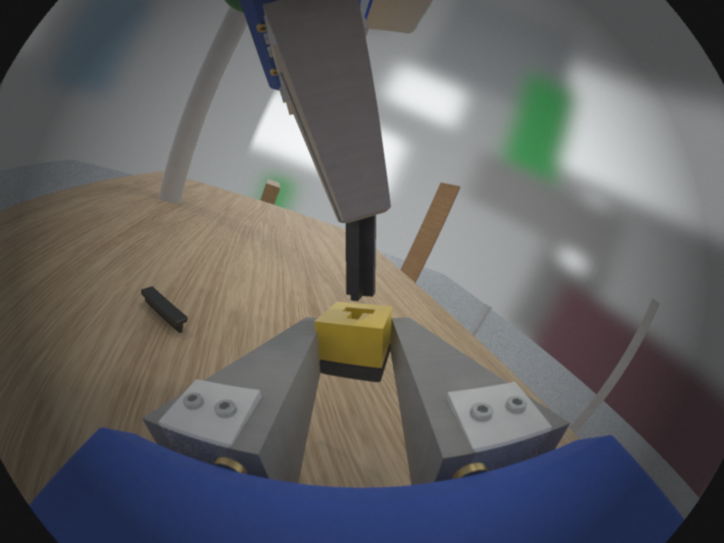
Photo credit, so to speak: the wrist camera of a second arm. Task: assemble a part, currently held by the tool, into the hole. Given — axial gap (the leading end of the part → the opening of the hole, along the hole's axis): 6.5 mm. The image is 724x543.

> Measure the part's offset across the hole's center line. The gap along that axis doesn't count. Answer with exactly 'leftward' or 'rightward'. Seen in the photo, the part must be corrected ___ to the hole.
leftward

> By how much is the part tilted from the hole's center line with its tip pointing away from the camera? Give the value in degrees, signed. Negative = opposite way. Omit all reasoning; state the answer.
0

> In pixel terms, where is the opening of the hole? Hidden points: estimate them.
(356, 313)

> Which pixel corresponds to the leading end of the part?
(358, 297)

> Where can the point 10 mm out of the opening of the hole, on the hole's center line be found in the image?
(356, 288)

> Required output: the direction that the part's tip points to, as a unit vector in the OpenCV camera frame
[0.00, 0.98, 0.18]

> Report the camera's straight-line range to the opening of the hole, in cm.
10.0 cm

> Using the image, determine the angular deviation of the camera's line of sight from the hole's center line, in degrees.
70

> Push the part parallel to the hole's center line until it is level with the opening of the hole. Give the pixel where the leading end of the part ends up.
(358, 313)

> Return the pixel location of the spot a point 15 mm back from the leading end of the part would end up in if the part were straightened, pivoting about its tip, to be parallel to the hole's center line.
(358, 258)
